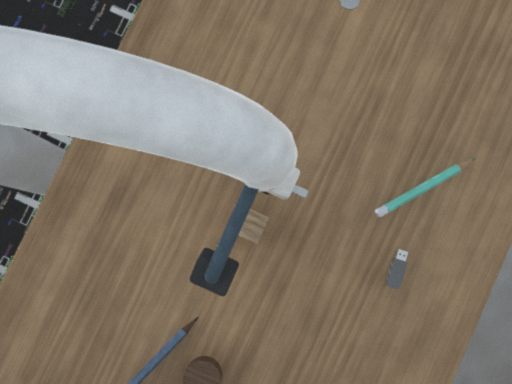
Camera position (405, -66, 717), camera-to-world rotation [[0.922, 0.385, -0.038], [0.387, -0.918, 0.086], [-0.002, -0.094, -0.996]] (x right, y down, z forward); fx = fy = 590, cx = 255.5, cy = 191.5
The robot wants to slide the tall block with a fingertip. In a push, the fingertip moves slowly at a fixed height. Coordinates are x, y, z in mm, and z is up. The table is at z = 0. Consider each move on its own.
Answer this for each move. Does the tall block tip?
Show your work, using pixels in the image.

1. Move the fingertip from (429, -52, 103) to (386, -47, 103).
Center of mass: (248, 225)
Path: (283, 244) to (247, 223)
The push is 103 mm up, and the edge of the base is 17 mm past the center of mass.
Tipping takes table friction over about 0.2, and most tables have more.
Answer: Yes

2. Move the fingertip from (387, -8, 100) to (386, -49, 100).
Center of mass: (248, 225)
Path: (263, 190) to (246, 226)
The push is 100 mm up, and the edge of the base is 14 mm past the center of mass.
Tipping takes table friction over about 0.1, and most tables have more.
Answer: Yes
